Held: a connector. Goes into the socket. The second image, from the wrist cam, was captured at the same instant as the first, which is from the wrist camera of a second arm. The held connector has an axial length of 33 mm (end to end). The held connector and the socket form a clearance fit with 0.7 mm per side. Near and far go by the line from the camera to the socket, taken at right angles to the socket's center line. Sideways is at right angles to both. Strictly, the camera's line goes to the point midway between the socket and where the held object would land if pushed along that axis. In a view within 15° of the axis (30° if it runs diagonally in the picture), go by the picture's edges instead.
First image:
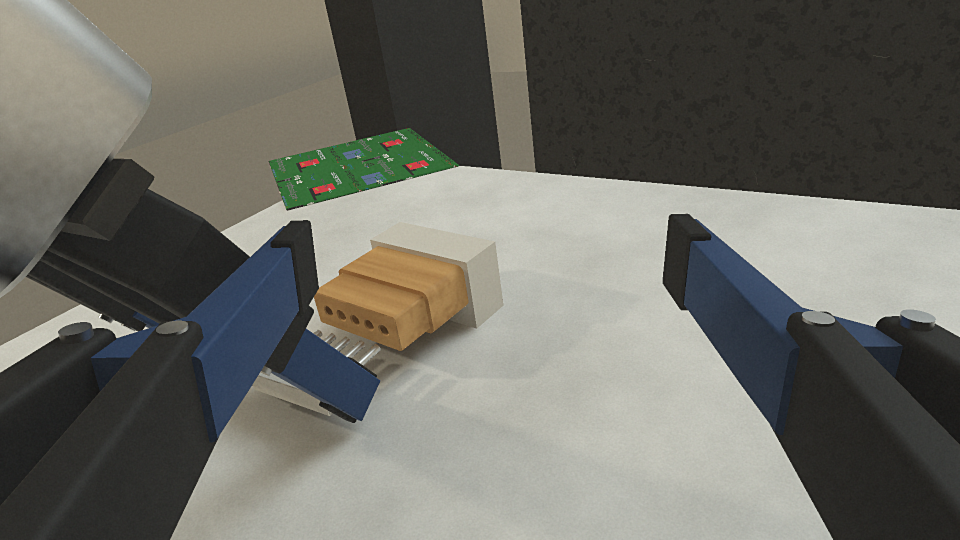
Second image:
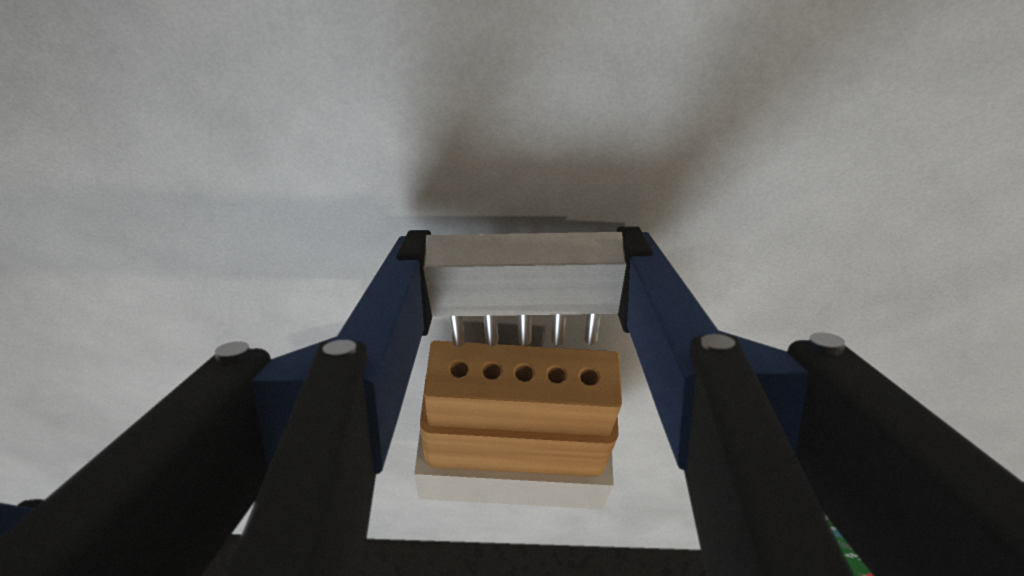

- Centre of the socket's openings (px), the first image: x=354, y=320
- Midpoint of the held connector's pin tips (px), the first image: x=347, y=339
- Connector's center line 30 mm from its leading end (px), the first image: x=292, y=387
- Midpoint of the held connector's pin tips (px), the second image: x=524, y=340
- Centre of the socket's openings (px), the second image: x=524, y=372
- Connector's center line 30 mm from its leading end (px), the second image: x=524, y=258
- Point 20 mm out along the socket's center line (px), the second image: x=529, y=328
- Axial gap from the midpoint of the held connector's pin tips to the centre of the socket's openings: 6.1 mm
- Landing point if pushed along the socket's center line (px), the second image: x=523, y=353
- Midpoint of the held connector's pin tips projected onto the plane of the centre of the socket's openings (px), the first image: x=358, y=332

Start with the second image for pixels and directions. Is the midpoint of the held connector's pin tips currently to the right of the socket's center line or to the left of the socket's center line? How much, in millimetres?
Left, 0.8 mm

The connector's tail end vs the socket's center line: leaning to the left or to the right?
Left

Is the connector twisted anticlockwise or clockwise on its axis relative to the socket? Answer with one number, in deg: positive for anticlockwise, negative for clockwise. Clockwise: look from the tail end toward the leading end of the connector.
2.6

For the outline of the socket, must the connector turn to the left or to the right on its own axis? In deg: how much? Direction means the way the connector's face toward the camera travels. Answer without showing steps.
Left, 2.6°

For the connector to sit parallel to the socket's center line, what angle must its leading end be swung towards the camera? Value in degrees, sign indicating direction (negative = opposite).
-2.4

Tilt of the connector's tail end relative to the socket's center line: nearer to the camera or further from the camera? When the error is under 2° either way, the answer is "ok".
Further

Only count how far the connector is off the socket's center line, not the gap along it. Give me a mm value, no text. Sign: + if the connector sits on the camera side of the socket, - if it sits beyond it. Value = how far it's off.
-5.4

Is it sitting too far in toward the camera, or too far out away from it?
Too far out away from it

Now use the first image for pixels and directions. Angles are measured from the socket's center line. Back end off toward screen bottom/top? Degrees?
Toward screen bottom, 4.5°

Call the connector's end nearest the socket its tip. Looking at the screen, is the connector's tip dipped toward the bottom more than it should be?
No

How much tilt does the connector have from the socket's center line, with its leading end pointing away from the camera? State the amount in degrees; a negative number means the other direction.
1.5

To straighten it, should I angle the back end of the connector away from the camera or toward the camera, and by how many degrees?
Away from the camera, 1.5 degrees
